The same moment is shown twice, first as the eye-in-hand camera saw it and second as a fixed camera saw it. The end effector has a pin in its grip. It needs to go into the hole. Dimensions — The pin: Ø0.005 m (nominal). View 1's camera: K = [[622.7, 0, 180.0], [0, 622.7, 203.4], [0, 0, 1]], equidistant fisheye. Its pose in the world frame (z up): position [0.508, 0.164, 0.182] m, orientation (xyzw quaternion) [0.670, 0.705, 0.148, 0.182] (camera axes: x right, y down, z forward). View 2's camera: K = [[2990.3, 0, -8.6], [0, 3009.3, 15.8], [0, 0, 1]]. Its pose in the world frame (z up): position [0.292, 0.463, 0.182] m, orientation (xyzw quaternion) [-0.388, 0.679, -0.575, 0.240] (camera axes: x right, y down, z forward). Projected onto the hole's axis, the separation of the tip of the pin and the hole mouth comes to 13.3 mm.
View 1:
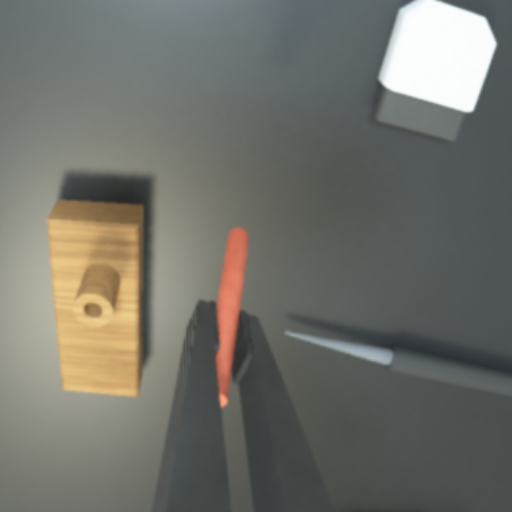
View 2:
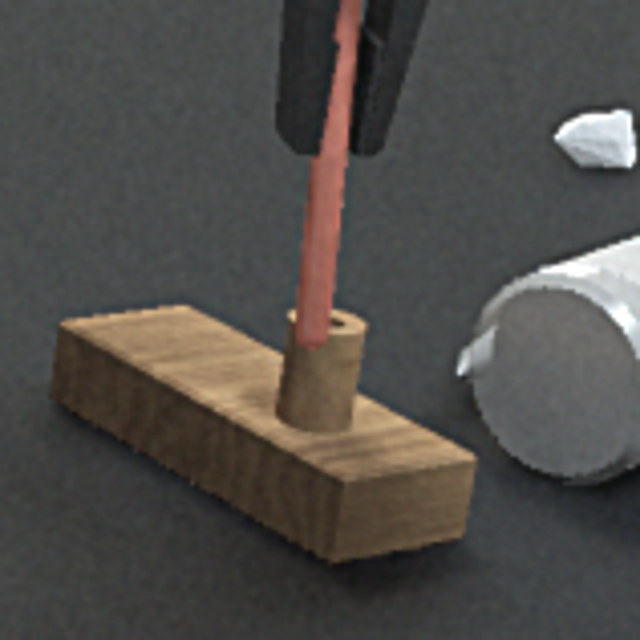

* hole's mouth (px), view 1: (92, 310)
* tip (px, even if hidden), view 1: (239, 231)
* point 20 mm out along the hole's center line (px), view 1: (80, 352)
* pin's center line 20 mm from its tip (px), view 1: (231, 286)
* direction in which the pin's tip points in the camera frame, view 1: [0.16, -0.59, 0.79]
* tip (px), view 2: (309, 349)
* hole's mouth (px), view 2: (327, 320)
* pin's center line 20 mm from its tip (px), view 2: (323, 209)
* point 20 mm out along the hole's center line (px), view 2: (346, 202)
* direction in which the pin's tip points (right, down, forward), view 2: [-0.09, 1.00, 0.02]
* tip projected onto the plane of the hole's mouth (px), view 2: (296, 436)
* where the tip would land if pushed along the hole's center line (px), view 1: (238, 207)

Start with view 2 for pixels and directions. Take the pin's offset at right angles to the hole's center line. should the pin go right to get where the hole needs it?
yes

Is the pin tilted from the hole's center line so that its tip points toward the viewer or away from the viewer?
toward

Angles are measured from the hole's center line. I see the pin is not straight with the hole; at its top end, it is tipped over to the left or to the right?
It is tipped to the left.

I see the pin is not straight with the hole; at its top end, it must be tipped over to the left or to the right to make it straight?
It must be tipped to the right.

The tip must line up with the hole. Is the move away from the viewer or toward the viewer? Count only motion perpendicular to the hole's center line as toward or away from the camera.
away

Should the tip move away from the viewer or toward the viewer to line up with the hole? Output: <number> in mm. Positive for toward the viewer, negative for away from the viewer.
-56

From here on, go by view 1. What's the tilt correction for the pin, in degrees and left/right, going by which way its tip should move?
4° left

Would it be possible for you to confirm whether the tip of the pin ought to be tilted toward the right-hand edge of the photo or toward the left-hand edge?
It ought to be tilted toward the left-hand edge.
